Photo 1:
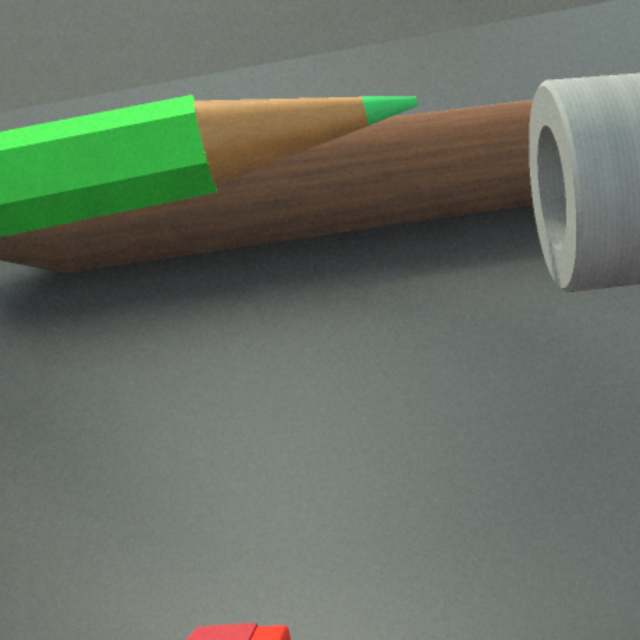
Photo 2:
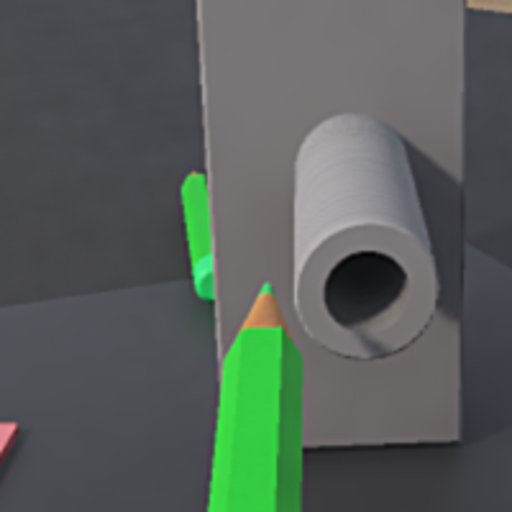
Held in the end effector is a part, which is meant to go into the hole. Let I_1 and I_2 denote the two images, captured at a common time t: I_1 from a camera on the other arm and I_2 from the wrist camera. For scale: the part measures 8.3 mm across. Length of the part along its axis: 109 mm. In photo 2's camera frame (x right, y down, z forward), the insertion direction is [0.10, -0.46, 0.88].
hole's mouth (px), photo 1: [551, 188]
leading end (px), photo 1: [416, 101]
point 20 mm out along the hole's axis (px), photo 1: [303, 211]
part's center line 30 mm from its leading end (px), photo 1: [55, 173]
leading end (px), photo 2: [267, 286]
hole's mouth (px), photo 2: [366, 292]
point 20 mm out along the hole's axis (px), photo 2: [373, 348]
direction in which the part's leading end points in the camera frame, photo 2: [0.10, -0.57, 0.82]
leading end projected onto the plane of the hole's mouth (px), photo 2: [269, 264]
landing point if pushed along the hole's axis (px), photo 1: [520, 93]

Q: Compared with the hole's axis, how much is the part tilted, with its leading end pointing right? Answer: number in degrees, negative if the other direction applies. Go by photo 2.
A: 1

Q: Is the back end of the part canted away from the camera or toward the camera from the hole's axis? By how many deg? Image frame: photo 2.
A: away, 7°

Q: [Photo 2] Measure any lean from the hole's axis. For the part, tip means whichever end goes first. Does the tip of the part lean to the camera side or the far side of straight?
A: It leans to the camera side, by 7°.

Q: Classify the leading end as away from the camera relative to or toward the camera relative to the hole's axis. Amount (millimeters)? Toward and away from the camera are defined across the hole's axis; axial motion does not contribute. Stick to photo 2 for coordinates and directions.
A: toward, 4.2 mm
